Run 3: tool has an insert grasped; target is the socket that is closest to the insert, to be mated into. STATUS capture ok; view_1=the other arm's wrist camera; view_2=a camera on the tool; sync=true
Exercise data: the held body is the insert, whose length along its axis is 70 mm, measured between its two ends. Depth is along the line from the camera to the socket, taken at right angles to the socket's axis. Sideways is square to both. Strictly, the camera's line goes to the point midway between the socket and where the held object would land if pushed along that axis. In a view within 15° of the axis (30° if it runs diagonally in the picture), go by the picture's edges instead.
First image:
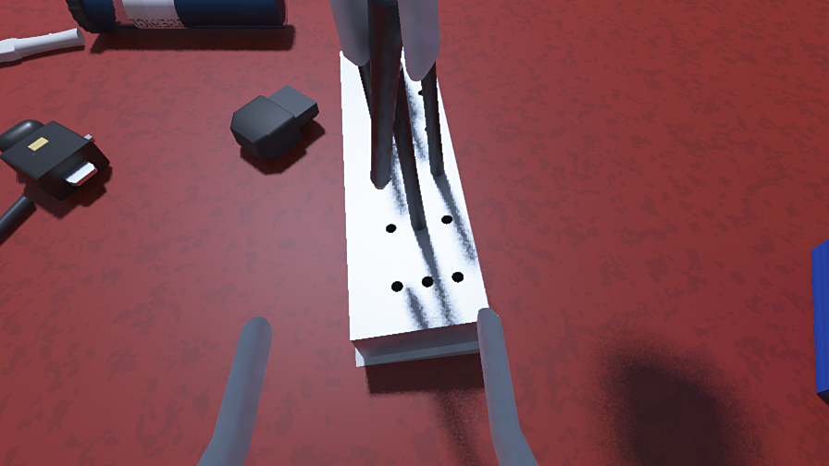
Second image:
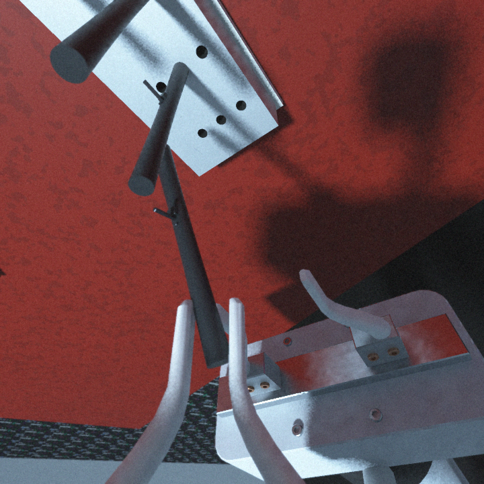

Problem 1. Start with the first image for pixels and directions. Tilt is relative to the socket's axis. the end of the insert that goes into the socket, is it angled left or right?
left
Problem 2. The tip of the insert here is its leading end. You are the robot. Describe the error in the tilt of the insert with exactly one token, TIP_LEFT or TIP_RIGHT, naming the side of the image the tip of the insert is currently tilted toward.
TIP_LEFT
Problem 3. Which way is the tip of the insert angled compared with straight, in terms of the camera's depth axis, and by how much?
Away from the camera, 20°
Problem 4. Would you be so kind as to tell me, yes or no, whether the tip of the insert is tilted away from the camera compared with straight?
Yes
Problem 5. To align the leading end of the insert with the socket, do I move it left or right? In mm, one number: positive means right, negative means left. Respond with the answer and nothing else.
0
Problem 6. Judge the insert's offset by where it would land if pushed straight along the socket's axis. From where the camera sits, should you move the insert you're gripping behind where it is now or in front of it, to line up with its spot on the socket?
Behind
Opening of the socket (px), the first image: [391, 228]
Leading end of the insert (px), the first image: [380, 184]
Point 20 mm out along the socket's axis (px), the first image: [381, 193]
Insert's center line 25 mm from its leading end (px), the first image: [381, 144]
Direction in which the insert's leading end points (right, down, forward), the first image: [-0.09, 0.26, 0.96]
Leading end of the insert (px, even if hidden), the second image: [158, 138]
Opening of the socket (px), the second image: [161, 87]
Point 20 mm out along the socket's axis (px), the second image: [150, 113]
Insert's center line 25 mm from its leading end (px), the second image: [174, 198]
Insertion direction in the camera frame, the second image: [0.00, -0.76, 0.65]
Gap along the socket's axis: 30 mm
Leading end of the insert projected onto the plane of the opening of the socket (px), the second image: [172, 96]
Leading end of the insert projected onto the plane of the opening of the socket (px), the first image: [395, 239]
